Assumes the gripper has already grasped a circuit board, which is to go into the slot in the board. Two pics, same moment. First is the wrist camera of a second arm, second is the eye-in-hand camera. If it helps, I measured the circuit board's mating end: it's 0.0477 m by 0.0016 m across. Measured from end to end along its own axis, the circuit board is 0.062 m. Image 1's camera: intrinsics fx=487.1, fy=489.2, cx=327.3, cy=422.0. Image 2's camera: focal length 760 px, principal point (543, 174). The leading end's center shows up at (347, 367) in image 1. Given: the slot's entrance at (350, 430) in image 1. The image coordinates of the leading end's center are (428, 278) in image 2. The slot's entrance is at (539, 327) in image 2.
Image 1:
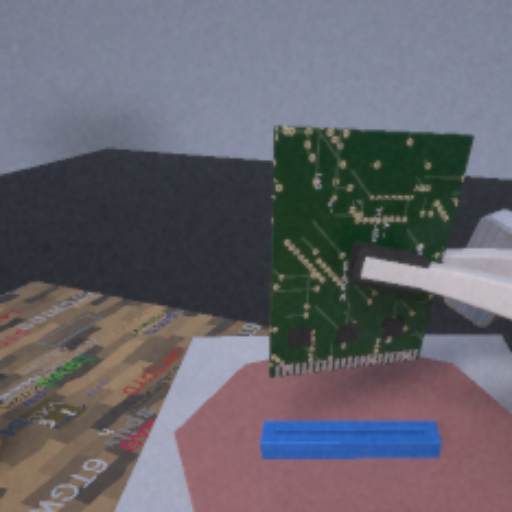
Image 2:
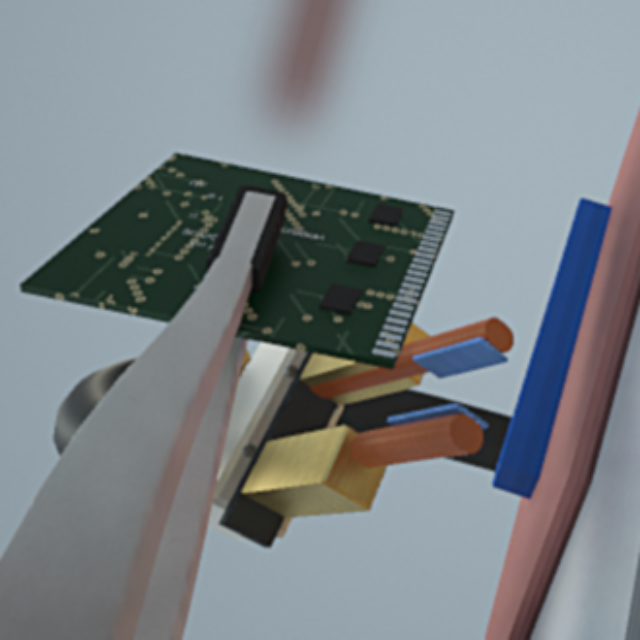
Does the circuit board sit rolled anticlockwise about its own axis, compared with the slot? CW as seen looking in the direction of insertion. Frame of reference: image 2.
Yes
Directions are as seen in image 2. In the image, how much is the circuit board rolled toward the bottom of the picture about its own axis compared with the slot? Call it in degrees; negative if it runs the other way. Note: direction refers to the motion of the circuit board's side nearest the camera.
-20
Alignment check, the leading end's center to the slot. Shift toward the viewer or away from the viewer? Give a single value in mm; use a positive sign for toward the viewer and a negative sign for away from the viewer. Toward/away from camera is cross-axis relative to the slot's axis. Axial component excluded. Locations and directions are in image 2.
-1.5
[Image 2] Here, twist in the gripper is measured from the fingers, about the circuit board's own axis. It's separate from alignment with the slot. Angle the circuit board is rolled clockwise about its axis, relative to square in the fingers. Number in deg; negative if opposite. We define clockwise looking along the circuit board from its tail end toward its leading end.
-11
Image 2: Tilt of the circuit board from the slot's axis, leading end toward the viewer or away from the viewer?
Away
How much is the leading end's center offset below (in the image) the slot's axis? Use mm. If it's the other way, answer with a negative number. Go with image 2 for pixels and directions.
-2.3
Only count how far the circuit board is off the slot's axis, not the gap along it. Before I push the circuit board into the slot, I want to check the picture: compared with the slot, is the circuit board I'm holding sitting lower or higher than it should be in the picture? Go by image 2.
higher
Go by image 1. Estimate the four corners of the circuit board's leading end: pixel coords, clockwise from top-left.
(270, 375), (414, 357), (417, 360), (271, 378)
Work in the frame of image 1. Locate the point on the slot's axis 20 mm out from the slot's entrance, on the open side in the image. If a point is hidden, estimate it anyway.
(351, 379)
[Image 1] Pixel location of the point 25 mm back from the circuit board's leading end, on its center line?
(358, 288)
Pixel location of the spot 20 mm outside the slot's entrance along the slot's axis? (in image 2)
(439, 294)
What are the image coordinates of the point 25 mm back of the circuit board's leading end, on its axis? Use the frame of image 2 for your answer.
(298, 251)
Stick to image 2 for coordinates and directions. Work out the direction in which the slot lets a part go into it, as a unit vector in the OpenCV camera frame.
[0.95, 0.29, -0.06]
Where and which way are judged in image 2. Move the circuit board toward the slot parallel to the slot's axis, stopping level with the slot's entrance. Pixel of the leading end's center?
(543, 315)
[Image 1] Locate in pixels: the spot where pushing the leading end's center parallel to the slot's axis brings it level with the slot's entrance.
(346, 426)
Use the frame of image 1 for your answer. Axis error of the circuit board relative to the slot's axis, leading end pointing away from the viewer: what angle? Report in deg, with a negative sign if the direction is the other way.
1
